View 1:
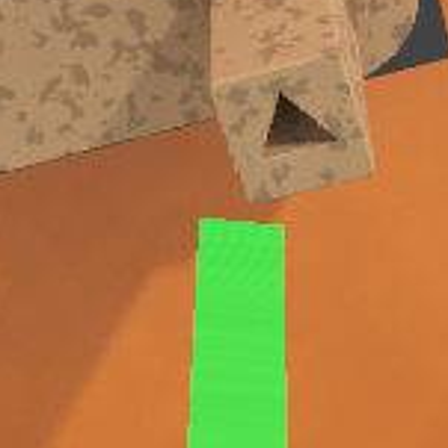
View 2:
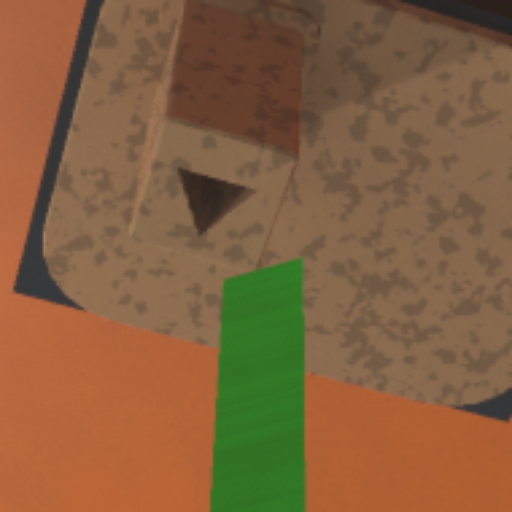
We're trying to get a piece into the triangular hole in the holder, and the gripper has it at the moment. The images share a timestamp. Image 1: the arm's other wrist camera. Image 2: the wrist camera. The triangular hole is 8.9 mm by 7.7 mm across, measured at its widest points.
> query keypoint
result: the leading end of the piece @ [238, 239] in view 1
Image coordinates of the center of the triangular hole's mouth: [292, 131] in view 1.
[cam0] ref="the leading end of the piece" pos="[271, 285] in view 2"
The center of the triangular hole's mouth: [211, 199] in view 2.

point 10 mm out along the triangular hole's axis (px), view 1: [296, 183]
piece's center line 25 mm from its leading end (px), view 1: [235, 406]
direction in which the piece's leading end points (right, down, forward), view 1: [-0.01, -0.65, 0.76]
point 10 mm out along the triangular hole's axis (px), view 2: [205, 252]
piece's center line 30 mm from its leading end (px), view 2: [267, 491]
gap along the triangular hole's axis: 15 mm
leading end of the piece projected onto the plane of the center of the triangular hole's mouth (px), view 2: [276, 203]
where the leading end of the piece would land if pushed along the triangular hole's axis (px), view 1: [237, 159]
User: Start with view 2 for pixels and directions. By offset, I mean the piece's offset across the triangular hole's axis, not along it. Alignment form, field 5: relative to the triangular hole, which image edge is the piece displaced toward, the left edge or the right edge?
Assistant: Right edge
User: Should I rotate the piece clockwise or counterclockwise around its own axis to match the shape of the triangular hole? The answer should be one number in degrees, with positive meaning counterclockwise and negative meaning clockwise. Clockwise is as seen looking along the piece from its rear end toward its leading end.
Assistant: -36.6
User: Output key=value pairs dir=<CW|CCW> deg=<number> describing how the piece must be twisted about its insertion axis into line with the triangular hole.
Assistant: dir=CW deg=36.6
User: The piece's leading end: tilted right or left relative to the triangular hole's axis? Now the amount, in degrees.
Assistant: left, 1.3 degrees
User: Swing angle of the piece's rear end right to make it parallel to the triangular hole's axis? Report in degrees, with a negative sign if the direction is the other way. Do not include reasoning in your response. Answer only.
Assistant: -1.3
